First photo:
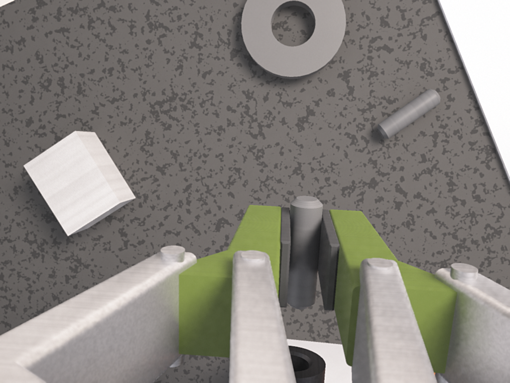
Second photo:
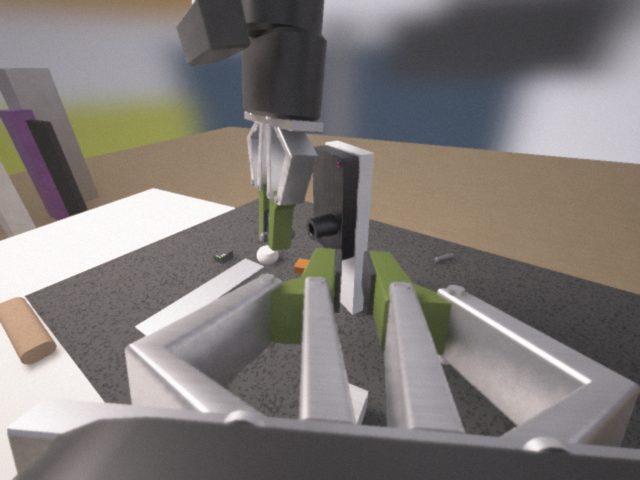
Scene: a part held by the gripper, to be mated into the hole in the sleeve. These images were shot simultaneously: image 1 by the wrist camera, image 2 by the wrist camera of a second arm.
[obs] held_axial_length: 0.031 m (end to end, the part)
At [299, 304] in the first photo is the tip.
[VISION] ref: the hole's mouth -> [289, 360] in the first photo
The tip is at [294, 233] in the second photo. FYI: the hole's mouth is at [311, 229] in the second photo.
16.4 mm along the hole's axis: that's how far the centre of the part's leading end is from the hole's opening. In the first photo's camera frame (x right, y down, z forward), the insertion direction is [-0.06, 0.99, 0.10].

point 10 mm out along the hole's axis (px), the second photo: [301, 232]
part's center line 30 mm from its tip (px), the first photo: [306, 201]
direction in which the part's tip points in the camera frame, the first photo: [-0.04, 0.97, 0.24]
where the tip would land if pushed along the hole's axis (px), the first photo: [295, 360]
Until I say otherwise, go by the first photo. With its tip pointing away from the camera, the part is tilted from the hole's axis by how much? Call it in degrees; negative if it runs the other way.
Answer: +8
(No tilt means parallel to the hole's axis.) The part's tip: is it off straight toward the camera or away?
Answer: Away, by 8°.
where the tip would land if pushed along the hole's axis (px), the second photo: [310, 229]
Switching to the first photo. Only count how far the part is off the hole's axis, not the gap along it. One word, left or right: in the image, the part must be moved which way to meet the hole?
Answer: left
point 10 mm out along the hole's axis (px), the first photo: [292, 326]
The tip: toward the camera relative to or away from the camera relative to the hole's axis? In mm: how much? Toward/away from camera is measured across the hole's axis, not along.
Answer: away, 0.4 mm
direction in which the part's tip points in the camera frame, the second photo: [0.86, -0.12, 0.49]
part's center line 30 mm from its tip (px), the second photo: [261, 237]
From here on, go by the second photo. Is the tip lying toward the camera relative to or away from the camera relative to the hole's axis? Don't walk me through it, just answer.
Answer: away
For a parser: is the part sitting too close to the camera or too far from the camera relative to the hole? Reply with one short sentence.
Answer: It is too far from the camera.
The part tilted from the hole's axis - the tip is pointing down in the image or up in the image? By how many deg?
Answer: down, 7°
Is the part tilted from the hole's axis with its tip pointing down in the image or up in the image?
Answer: down
